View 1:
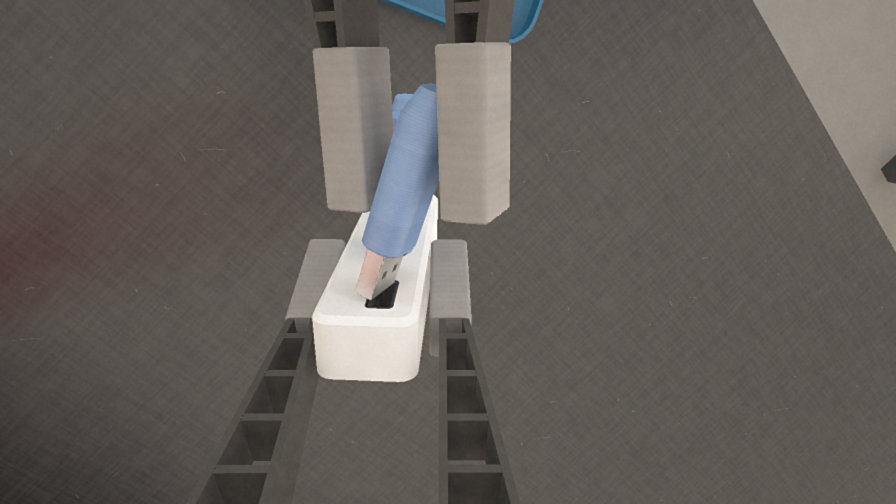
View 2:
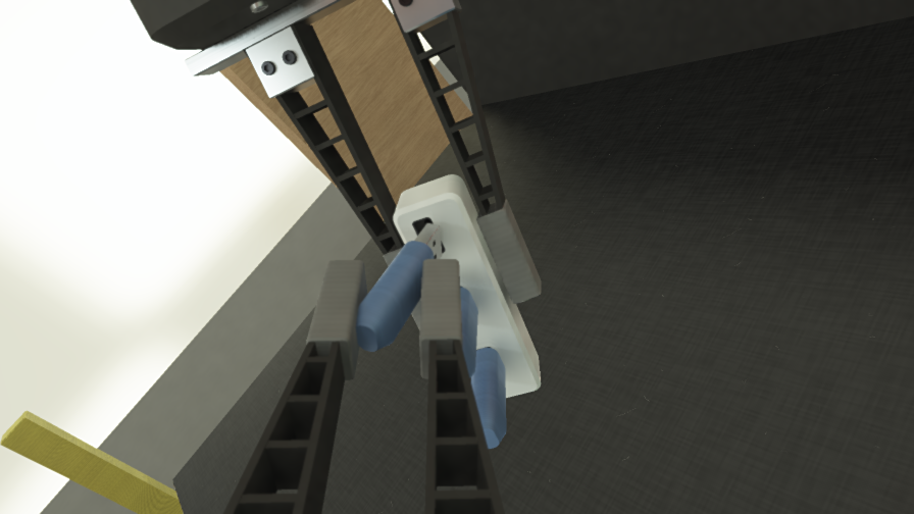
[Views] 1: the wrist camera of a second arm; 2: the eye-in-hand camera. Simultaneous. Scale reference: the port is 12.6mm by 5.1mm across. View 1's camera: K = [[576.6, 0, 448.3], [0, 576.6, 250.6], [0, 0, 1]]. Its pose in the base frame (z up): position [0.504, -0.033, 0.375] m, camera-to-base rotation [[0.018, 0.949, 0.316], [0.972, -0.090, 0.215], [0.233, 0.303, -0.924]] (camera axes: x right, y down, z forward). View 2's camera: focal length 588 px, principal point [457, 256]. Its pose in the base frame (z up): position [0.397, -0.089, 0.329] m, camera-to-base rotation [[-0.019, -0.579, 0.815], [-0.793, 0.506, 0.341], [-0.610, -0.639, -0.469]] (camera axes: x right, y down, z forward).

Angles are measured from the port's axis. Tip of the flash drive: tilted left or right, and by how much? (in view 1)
Left by 17°

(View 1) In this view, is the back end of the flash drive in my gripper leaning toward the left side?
No

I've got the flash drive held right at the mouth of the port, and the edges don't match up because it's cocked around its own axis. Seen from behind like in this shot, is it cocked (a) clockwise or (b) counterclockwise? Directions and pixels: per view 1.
a

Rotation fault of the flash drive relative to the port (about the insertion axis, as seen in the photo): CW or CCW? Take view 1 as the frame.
CW

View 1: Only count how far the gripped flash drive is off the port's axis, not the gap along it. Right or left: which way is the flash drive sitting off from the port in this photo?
left

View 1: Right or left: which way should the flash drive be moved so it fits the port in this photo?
right

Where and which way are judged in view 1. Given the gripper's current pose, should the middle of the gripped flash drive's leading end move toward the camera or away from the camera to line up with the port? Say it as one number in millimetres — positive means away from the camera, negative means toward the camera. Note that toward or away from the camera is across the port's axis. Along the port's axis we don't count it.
-1.0

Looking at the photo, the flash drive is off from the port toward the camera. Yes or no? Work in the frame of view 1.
No

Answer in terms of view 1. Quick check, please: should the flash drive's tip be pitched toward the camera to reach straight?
Yes

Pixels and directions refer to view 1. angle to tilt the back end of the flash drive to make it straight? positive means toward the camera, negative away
-4°

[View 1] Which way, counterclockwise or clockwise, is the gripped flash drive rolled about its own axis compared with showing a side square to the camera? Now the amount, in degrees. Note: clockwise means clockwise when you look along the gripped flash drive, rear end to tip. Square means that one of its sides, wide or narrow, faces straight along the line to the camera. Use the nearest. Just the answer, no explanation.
clockwise, 20°
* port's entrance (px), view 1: [382, 293]
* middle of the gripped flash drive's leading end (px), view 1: [374, 287]
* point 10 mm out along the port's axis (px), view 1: [381, 255]
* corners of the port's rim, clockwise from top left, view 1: [375, 280], [396, 281], [390, 307], [367, 306]
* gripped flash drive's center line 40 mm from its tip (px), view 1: [426, 127]
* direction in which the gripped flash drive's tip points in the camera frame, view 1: [-0.32, 0.85, 0.42]
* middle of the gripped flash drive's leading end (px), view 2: [434, 239]
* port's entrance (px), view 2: [428, 237]
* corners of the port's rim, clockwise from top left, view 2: [413, 223], [428, 218], [443, 250], [429, 255]
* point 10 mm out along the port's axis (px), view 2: [425, 252]
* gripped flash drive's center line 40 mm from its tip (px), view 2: [380, 318]
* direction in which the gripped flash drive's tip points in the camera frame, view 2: [0.34, -0.56, 0.75]
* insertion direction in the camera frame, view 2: [0.06, -0.51, 0.86]
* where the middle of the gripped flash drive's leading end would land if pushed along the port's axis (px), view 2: [435, 237]
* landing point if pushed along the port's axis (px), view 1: [375, 291]
